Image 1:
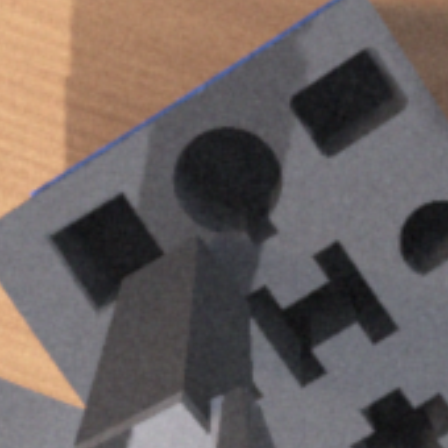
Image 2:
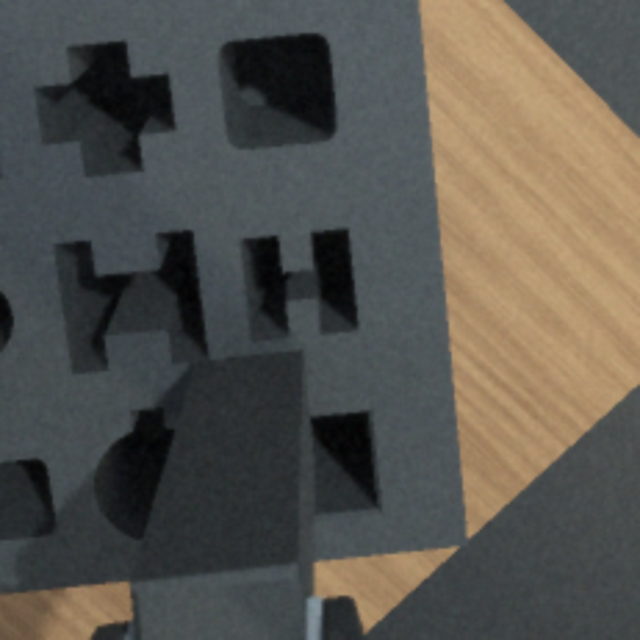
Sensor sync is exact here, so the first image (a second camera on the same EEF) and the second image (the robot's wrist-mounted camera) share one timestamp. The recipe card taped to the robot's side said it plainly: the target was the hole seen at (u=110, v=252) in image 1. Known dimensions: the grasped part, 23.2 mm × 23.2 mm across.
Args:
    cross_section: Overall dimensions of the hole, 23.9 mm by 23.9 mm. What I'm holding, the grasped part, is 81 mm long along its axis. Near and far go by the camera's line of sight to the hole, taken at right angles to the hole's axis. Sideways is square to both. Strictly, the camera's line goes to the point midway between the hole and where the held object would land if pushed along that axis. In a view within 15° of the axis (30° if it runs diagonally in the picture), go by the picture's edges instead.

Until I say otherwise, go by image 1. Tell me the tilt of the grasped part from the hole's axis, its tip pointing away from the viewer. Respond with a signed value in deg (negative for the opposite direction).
-4.5

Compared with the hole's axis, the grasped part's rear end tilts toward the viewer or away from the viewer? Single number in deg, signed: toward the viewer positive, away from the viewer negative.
-4.5

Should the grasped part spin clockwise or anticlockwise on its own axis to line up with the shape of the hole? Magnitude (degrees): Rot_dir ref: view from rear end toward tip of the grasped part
0.0 degrees

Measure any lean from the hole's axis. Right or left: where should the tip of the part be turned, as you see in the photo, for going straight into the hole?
right

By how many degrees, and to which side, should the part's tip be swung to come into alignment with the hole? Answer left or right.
6.3 degrees, right

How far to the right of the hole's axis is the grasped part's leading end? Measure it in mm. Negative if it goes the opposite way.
22.0

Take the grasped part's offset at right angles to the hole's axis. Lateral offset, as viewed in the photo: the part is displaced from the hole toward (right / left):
Right
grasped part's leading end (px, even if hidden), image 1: (186, 290)
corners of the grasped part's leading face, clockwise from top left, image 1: (130, 279), (197, 239), (242, 301), (176, 339)
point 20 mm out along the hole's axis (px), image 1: (94, 272)
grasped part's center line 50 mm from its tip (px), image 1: (175, 384)
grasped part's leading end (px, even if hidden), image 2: (255, 406)
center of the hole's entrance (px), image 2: (320, 468)
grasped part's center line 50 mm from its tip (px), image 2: (238, 533)
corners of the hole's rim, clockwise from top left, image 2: (261, 424), (368, 413), (378, 511), (272, 522)
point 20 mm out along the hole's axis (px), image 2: (320, 529)
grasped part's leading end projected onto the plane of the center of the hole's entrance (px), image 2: (256, 398)
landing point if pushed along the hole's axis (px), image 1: (187, 287)

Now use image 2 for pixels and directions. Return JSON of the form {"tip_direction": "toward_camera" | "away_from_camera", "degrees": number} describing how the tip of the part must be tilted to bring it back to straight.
{"tip_direction": "toward_camera", "degrees": 7.7}

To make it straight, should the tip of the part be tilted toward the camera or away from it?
The tip should be tilted 7.7° toward the camera.
